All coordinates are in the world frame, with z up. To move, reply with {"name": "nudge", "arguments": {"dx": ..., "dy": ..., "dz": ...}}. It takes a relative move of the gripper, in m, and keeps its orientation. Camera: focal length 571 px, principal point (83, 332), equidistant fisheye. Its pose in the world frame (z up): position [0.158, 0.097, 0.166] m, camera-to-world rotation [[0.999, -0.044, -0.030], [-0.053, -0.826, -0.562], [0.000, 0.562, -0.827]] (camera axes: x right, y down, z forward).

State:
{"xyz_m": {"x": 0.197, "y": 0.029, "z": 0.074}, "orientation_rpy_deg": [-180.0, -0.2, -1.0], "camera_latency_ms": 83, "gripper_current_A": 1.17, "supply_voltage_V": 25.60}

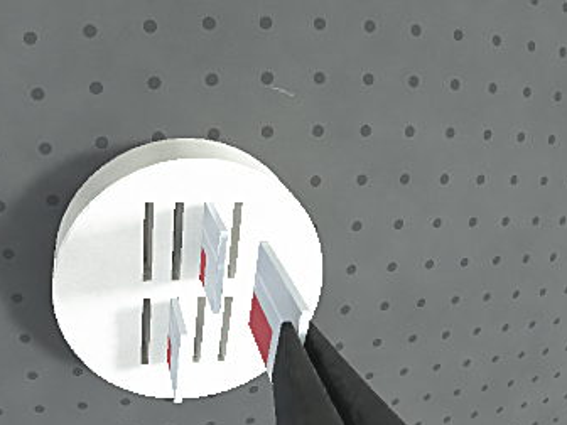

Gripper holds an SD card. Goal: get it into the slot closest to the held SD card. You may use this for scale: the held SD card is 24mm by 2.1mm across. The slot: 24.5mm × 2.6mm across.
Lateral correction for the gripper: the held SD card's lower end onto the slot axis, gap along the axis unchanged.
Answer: {"name": "nudge", "arguments": {"dx": 0.000, "dy": 0.000, "dz": 0.000}}

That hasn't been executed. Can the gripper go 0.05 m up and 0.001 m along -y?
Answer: {"name": "nudge", "arguments": {"dx": 0.000, "dy": -0.001, "dz": 0.050}}
